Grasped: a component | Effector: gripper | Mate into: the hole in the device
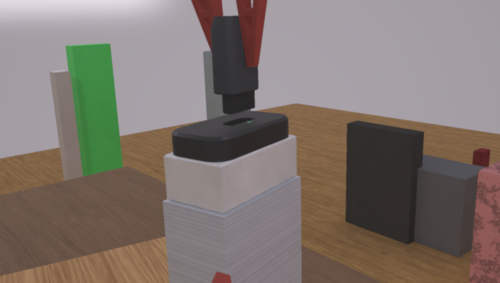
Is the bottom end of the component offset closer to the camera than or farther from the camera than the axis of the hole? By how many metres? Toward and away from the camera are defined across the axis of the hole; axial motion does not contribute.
Can't tell exactly from this view: somewhere between 0.004 m closer and 0.007 m farther. A closer look or another angle would help.
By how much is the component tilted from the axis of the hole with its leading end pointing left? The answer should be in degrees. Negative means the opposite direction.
0
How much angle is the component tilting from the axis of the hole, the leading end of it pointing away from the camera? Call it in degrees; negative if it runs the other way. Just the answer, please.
0
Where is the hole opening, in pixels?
(237, 121)
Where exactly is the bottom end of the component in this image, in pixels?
(237, 110)
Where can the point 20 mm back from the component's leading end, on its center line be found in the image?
(235, 68)
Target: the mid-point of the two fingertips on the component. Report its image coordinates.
(237, 65)
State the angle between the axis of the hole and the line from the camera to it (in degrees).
78
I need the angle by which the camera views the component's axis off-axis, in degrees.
80
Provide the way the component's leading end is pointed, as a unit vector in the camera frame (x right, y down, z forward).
[0.03, 0.97, 0.25]
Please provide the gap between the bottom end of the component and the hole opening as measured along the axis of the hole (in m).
0.005
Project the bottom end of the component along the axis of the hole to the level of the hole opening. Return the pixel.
(237, 121)
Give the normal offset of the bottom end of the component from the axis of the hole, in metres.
0.000
